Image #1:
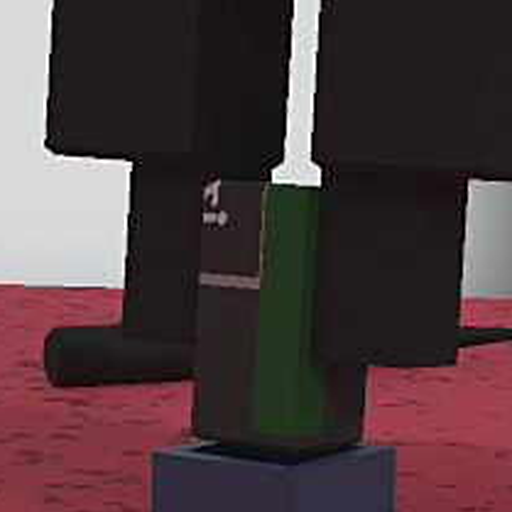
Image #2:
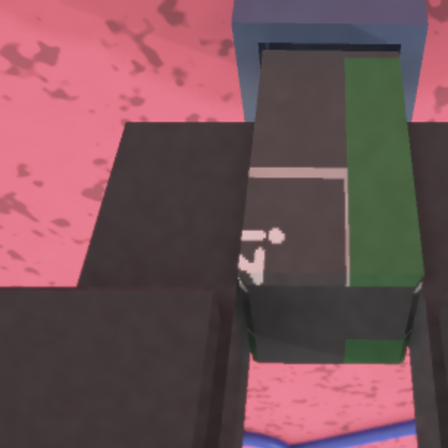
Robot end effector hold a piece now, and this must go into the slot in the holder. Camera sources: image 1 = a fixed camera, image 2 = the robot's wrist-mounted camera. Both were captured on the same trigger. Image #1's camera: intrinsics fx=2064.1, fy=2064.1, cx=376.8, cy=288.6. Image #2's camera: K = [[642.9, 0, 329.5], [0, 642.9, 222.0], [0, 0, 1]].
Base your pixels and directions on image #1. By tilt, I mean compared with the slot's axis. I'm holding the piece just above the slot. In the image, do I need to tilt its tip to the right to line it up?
Yes
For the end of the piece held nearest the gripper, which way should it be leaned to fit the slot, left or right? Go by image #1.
left
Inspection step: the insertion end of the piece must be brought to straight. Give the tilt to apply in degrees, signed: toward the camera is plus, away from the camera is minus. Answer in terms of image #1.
-4°
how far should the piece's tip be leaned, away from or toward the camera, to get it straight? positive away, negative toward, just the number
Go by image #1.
+4°
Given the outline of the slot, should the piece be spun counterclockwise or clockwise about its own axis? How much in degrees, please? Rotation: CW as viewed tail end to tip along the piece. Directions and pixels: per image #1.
0°
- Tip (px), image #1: (276, 442)
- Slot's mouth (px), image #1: (275, 448)
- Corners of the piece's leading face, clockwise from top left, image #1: (198, 439), (264, 432), (354, 445), (290, 452)
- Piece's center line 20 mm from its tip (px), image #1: (286, 282)
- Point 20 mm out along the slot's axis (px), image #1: (277, 289)
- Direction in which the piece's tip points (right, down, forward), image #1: [-0.06, 1.00, 0.04]
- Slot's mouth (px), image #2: (328, 95)
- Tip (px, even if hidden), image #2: (329, 100)
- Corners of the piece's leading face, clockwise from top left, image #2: (270, 51), (391, 53), (381, 142), (276, 140)
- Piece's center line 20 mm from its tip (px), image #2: (329, 225)
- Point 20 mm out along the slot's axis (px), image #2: (328, 229)
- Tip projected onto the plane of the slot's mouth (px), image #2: (329, 95)
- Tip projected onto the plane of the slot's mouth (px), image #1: (276, 448)
